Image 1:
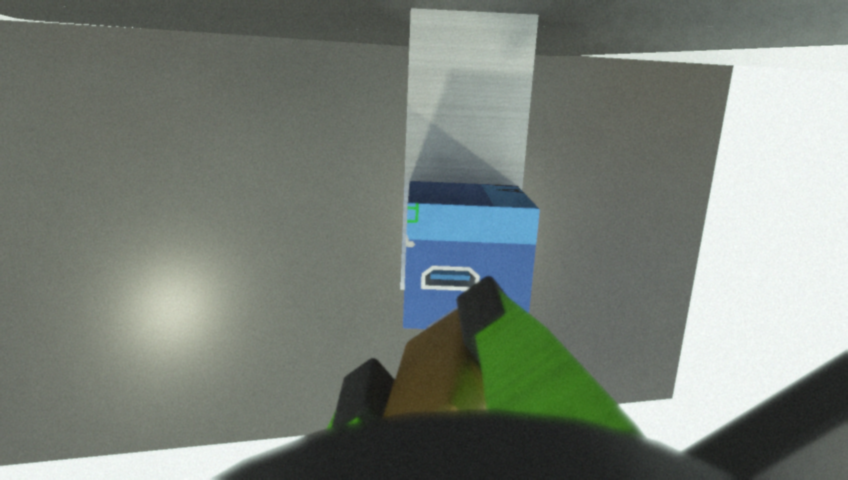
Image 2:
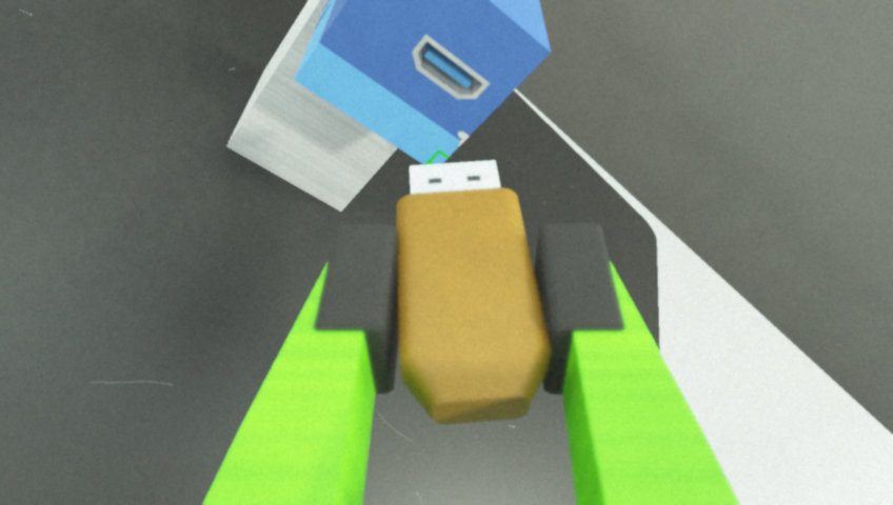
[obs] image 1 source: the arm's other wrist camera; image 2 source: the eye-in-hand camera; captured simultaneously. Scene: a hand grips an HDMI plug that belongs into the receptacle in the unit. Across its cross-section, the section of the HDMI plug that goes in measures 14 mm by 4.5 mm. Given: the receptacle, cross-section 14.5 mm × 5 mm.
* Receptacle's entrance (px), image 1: (450, 278)
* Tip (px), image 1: (449, 322)
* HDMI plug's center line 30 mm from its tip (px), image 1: (439, 388)
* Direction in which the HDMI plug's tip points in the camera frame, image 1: [0.10, -0.27, 0.96]
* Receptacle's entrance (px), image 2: (448, 72)
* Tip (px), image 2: (452, 172)
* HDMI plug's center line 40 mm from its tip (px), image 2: (477, 387)
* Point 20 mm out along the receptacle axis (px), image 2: (445, 125)
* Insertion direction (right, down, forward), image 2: [0.02, -0.69, 0.72]
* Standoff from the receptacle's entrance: 31.9 mm
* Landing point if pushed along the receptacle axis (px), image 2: (454, 79)
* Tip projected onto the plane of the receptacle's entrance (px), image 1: (443, 276)
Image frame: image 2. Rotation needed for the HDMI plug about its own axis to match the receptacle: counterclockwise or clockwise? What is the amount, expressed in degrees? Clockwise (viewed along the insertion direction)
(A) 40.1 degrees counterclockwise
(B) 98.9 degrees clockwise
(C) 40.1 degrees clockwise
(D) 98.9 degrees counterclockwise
C
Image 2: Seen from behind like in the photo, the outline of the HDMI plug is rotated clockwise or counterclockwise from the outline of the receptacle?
counterclockwise
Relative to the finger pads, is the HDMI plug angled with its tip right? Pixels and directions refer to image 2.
No
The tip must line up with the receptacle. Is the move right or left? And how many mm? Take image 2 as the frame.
Left, 1.4 mm
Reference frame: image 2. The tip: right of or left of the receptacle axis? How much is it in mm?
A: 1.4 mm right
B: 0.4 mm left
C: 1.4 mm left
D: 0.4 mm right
A
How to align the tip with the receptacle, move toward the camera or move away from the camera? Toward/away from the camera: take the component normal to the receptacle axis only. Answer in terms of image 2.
Toward
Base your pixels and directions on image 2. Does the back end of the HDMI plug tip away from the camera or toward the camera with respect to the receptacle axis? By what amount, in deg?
Away, 3.9 degrees
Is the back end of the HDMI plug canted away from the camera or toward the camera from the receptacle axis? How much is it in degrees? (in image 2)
Away, 3.9 degrees
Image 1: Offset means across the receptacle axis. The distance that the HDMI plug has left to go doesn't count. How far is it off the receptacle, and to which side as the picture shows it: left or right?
2.0 mm to the left
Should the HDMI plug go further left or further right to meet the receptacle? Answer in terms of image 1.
right
